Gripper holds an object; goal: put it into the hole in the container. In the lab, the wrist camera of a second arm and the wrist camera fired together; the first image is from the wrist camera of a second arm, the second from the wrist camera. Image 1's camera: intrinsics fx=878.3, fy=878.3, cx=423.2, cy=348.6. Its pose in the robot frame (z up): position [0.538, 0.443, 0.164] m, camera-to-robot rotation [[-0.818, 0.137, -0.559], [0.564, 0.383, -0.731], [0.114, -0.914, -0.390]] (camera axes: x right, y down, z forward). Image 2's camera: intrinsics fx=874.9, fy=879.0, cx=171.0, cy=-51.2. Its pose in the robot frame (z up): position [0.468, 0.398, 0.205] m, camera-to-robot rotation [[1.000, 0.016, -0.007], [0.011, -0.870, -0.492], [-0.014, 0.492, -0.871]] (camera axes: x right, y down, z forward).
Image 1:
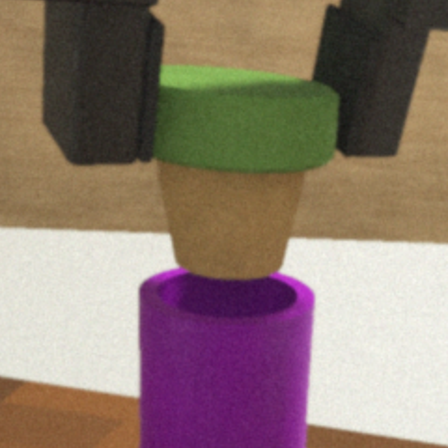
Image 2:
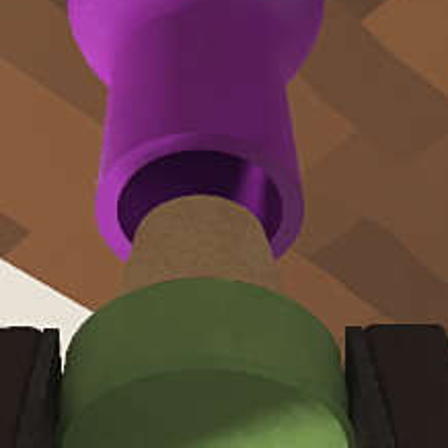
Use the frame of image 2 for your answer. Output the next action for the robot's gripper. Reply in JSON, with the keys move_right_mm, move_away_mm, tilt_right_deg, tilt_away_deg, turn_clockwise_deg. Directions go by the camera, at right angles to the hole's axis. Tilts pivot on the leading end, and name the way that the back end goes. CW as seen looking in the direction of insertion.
{"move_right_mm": 0.0, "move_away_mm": 0.0, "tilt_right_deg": 0, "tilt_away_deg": 0, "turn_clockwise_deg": 0}

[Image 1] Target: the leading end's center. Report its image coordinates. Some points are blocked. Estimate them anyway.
[229, 261]

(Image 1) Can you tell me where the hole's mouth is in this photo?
[228, 292]

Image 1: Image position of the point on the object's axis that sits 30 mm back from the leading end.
[234, 101]

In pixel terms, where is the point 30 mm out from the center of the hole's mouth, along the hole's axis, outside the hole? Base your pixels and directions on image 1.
[233, 136]

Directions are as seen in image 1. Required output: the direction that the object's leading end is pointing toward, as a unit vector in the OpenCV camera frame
[-0.12, 0.91, 0.39]

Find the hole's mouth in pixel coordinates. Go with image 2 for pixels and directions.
[199, 212]

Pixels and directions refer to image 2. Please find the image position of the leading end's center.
[200, 243]

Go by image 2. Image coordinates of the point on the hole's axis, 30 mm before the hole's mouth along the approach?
[202, 385]

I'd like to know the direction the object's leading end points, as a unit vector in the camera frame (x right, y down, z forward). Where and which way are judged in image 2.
[0.01, -0.49, 0.87]

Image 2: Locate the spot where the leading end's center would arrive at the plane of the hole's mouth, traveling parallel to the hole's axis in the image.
[199, 212]

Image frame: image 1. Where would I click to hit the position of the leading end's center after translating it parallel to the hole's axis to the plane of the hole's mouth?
[228, 292]

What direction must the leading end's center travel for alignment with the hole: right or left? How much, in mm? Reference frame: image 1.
0.0 mm
